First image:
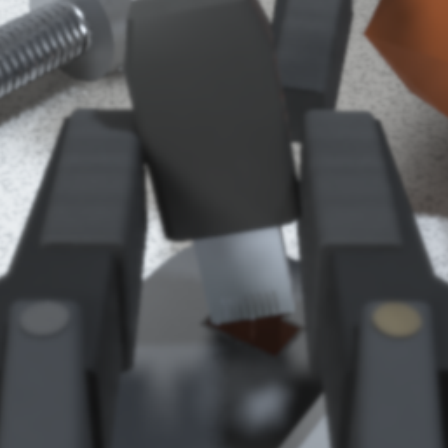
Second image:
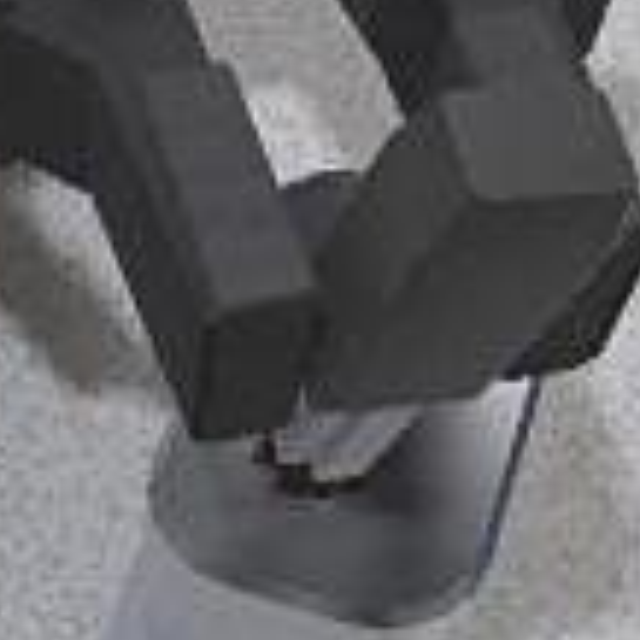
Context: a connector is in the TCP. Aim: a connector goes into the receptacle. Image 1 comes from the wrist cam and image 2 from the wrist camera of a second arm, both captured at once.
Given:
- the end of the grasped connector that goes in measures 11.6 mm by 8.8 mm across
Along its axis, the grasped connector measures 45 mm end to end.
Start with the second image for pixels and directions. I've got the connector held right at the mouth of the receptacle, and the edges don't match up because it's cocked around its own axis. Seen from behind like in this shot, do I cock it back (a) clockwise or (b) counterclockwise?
a

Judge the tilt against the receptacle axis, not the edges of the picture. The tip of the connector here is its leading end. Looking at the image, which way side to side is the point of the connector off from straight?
Left

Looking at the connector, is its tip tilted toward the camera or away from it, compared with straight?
away

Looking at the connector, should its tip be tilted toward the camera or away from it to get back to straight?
toward

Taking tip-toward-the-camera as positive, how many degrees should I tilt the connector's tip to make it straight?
1.8 degrees
